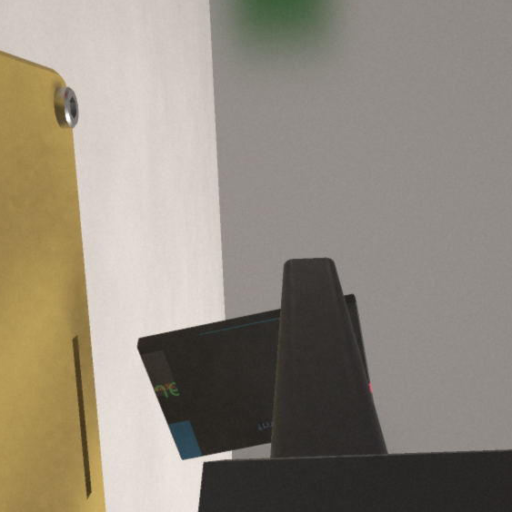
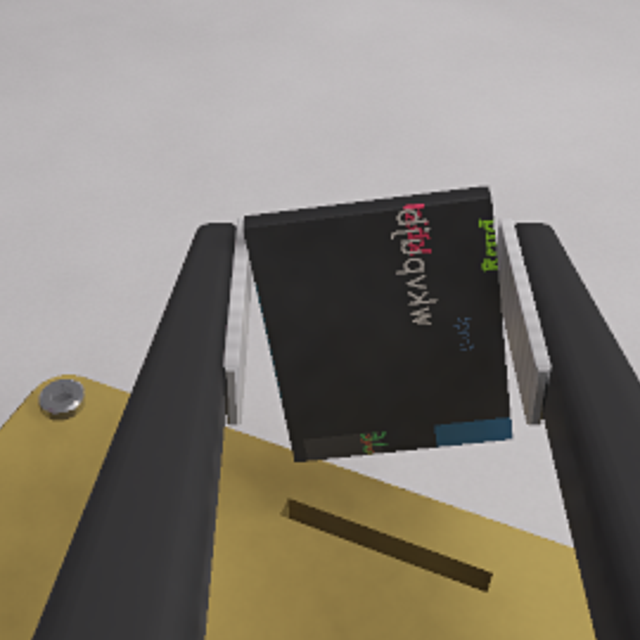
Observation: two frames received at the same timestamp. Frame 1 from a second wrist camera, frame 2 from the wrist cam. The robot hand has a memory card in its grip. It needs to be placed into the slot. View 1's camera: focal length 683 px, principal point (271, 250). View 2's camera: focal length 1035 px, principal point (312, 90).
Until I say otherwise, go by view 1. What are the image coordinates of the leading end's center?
(160, 402)

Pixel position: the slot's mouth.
(82, 417)

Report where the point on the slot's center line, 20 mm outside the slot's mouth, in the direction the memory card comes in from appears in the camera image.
(218, 412)

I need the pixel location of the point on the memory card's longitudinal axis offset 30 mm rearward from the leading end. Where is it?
(353, 363)

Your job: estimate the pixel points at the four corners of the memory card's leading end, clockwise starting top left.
(137, 338), (181, 450), (181, 460), (136, 347)

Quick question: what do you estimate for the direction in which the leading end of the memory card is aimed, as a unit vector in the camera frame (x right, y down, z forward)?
[-0.98, 0.21, 0.05]

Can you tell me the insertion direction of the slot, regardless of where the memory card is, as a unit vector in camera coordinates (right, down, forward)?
[-1.00, 0.04, 0.02]

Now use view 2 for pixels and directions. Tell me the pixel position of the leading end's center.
(402, 445)

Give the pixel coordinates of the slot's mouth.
(383, 543)

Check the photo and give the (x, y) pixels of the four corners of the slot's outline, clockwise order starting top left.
(288, 498), (493, 573), (487, 592), (279, 515)

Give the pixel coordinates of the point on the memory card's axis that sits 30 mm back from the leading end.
(368, 222)

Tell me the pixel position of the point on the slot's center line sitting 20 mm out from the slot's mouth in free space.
(390, 419)

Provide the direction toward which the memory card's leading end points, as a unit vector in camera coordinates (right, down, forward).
[0.15, 0.88, 0.46]

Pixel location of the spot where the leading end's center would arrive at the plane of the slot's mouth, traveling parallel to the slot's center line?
(398, 507)

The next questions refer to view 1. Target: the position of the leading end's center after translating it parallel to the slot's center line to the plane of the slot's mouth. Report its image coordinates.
(91, 405)

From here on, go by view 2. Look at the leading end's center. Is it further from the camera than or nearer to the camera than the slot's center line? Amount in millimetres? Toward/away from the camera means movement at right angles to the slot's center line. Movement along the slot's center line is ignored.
Further, 4.9 mm

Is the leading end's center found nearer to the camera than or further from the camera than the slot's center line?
Further

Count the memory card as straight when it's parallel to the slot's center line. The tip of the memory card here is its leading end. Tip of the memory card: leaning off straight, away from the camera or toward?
Toward

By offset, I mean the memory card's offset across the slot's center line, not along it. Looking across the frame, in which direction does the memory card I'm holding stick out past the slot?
To the right.

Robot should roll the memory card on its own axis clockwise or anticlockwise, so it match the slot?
clockwise

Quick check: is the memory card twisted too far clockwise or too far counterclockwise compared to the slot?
counterclockwise

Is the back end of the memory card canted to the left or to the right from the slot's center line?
Left

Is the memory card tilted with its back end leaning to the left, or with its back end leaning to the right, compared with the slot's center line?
Left

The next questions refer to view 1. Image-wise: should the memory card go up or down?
Down

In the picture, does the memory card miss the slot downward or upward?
It misses upward in the picture.
